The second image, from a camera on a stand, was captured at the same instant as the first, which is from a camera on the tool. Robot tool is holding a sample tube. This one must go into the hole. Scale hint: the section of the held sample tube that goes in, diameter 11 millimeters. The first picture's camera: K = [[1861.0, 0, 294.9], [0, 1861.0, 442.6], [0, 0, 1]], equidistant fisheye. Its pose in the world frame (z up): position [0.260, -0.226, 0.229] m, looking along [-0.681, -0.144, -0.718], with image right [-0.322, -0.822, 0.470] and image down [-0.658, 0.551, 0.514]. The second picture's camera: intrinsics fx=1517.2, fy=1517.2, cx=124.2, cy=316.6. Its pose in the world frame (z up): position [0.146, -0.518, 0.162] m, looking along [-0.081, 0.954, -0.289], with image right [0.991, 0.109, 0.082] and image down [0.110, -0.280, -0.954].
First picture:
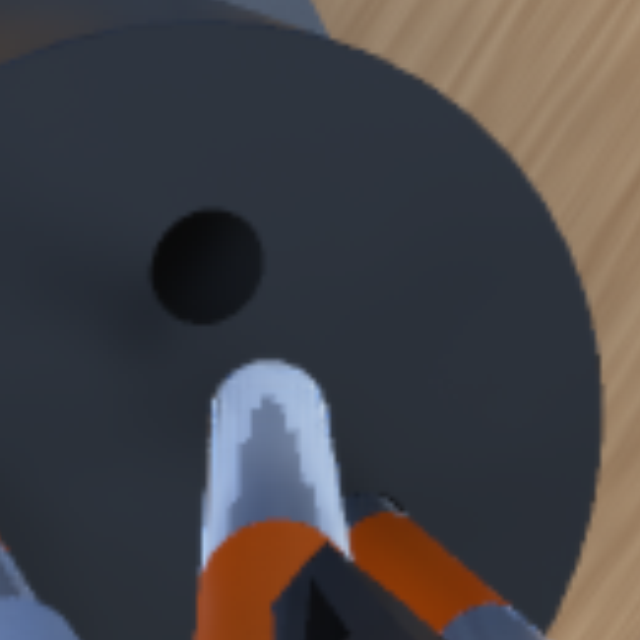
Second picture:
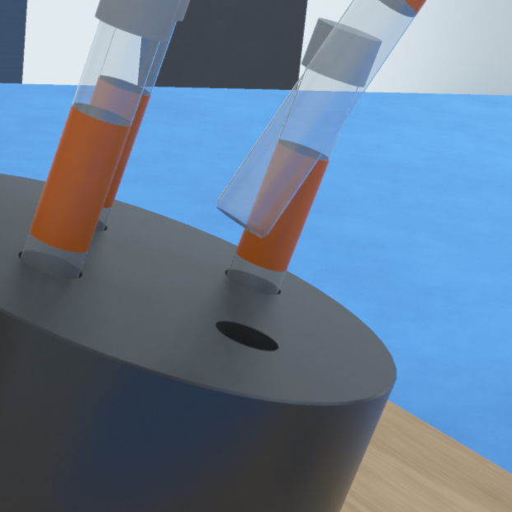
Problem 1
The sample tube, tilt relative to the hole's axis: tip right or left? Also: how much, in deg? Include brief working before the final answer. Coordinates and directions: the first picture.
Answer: Tip at x=268, y=415
30 mm back along its center line: x=273, y=514
If it were straight, that would be at x=404, y=535
The difference has a component of 122.5 px left
At about 11.68 px/mm, that's 122.5 / 11.68 = 10.5 mm
Its back end leans asin(10.5 / 30) = 20° that way, so its tip points right
Final answer: right, 20°
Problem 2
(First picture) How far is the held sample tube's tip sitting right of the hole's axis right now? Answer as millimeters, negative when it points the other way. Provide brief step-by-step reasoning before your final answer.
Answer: Tip at x=268, y=415, hole at x=207, y=267
Gap along the axis ≈ 18.1 mm
Pushed straight in, it lands at x=204, y=358
Its miss has a component of 4.5 px left
Scale that way ≈ 9.3 px/mm
Offset = 4.5 / 9.3 = 0.5 mm
Final answer: -0.5
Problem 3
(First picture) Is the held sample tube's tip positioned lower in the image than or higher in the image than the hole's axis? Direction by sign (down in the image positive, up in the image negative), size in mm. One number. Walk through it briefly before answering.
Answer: Tip at x=268, y=415, hole at x=207, y=267
Gap along the axis ≈ 18.1 mm
Pushed straight in, it lands at x=204, y=358
Its miss has a component of 90.7 px down in the image
Scale that way ≈ 9.35 px/mm
Offset = 90.7 / 9.35 = 9.7 mm
Final answer: 9.7
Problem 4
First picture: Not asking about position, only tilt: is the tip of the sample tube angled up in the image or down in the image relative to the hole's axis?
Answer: down
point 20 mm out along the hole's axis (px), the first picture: x=280, y=322
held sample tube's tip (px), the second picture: x=239, y=222
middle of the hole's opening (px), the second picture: x=247, y=335
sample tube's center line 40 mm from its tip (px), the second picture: x=364, y=37
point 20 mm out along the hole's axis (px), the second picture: x=286, y=234
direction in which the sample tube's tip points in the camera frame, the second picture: [-0.56, 0.83, 0.03]
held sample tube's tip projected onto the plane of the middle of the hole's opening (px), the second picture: x=205, y=312
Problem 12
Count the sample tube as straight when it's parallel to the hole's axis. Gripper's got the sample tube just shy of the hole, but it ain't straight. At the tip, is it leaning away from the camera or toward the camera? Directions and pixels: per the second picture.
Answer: Toward
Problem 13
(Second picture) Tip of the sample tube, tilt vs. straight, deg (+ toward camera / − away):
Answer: 17°
